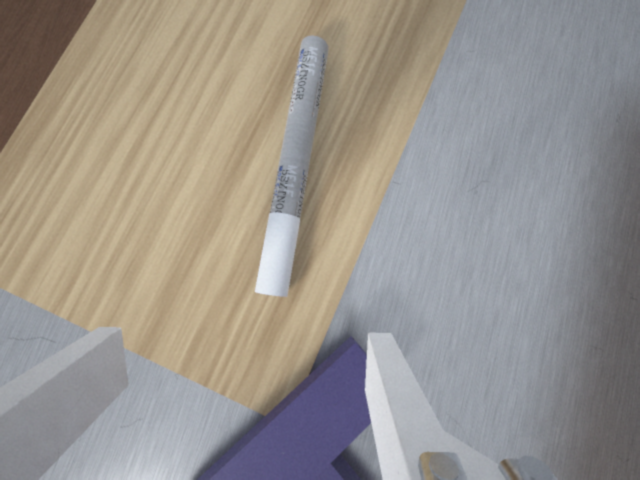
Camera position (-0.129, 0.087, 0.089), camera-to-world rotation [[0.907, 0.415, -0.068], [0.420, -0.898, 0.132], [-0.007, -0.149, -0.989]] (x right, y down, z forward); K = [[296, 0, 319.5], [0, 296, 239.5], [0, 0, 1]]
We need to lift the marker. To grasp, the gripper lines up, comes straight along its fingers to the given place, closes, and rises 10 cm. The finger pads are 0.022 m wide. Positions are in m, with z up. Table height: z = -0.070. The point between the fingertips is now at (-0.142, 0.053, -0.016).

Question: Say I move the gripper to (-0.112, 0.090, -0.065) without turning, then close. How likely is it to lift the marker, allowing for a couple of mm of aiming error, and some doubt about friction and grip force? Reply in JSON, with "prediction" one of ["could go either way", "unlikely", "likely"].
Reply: {"prediction": "unlikely"}

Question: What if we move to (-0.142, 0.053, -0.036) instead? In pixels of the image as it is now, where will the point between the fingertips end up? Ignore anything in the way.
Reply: (257, 348)

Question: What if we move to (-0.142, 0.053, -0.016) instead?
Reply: (245, 359)

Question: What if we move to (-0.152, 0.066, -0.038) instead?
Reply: (249, 308)
